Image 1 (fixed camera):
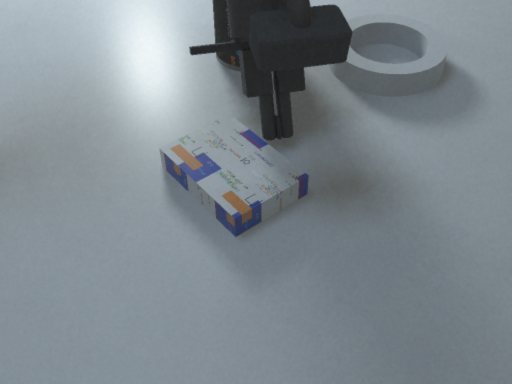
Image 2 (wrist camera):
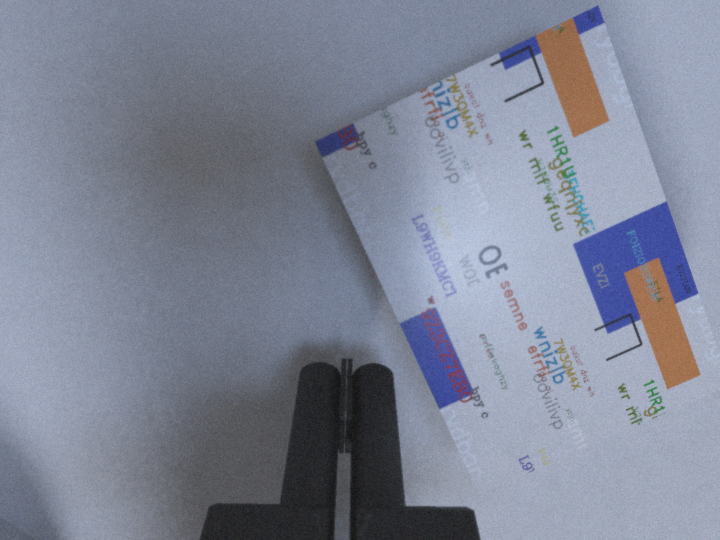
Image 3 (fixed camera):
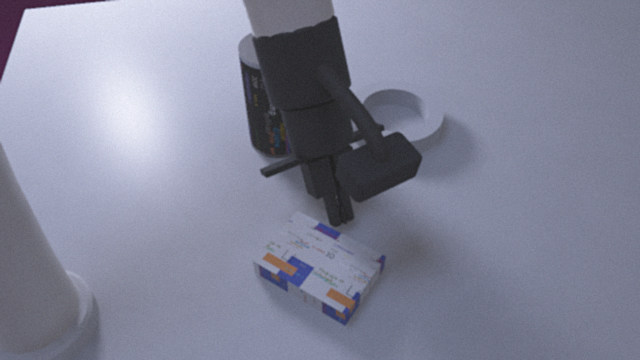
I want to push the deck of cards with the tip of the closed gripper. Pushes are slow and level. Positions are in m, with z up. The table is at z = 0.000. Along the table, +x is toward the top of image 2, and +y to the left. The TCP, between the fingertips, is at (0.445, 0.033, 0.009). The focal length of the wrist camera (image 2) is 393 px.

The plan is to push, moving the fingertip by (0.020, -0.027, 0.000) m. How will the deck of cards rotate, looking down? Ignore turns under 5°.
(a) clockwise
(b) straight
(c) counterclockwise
b

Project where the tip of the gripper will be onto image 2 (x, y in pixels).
(447, 304)
